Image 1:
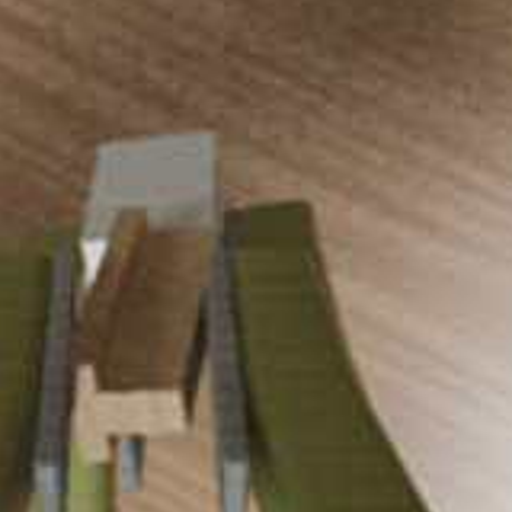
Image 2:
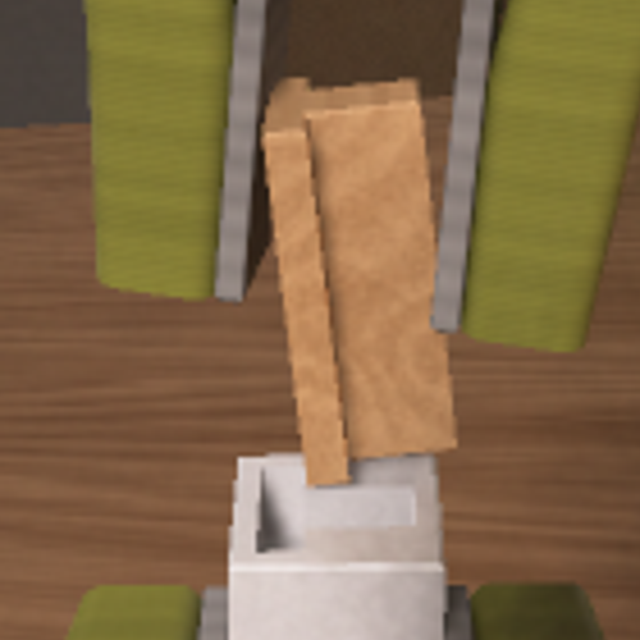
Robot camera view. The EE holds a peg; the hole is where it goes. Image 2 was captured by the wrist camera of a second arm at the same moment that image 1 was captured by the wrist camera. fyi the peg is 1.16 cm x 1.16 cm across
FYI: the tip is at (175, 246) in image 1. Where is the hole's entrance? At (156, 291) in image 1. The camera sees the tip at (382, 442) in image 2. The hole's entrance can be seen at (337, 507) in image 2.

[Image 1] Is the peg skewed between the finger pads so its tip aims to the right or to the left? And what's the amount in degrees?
11 degrees right
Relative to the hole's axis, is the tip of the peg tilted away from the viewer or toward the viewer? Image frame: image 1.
toward
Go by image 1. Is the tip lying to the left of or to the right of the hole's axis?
right
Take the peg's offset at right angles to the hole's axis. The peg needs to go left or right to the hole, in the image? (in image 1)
Left
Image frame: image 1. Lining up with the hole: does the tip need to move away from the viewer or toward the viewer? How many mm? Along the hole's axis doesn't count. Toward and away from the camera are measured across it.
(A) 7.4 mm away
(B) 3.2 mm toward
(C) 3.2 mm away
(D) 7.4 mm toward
A
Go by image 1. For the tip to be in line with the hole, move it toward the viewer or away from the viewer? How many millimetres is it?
7.4 mm away
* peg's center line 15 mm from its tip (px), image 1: (152, 325)
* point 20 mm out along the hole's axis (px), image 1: (144, 401)
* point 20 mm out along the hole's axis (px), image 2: (338, 264)
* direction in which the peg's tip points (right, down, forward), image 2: [0.10, 0.96, 0.27]
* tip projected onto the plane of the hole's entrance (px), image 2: (381, 460)
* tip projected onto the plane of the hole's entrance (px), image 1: (176, 238)
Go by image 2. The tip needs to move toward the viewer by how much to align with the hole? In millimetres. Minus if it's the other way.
+6.7
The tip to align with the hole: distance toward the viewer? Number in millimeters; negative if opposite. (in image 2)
+6.7
